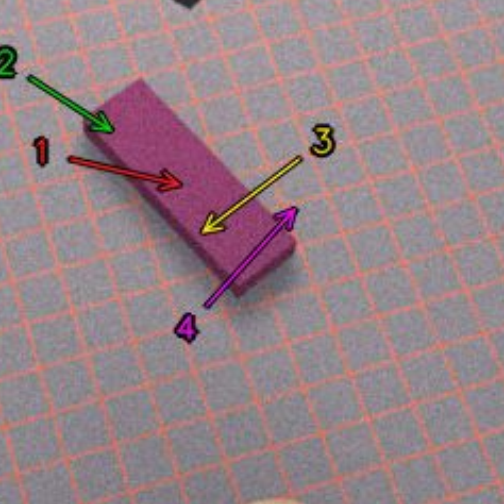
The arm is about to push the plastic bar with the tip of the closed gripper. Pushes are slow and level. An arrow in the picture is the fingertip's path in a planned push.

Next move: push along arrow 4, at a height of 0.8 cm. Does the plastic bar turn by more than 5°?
Yes
